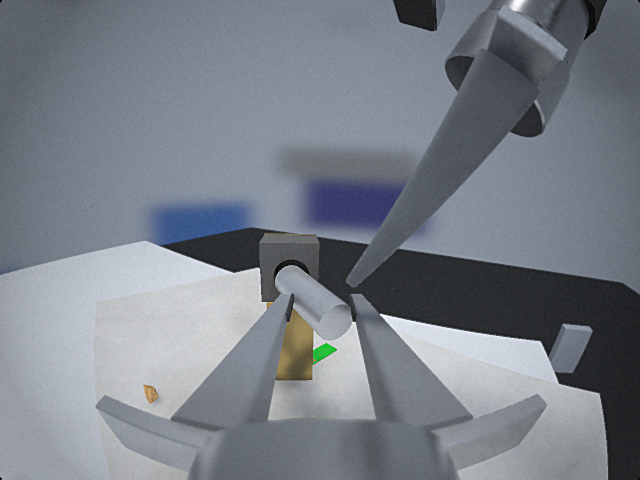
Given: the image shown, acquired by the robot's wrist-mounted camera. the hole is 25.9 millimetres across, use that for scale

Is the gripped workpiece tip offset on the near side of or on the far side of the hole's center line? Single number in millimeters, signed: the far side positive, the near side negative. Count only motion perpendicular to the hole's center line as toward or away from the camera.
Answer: 0.1
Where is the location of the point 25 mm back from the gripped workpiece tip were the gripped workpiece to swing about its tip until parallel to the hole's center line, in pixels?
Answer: (288, 295)
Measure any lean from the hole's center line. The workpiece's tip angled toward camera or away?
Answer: toward
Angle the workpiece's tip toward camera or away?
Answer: away
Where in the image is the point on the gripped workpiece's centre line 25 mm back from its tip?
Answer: (306, 295)
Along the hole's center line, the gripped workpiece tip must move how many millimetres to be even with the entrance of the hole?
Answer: 5.9 mm
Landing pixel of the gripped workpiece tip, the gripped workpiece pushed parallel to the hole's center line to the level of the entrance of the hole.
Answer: (289, 276)
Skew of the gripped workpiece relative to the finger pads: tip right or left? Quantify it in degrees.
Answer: 31° left
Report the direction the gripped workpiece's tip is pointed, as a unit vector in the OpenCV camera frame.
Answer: [-0.51, -0.25, 0.82]
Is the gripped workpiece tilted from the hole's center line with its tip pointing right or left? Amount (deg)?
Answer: 25° left
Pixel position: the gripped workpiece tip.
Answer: (289, 280)
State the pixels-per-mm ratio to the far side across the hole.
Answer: 1.3
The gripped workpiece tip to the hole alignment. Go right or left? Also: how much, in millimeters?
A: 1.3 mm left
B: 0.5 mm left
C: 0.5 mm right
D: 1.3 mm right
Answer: D
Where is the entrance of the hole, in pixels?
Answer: (291, 276)
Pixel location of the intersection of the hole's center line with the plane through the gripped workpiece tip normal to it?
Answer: (291, 279)
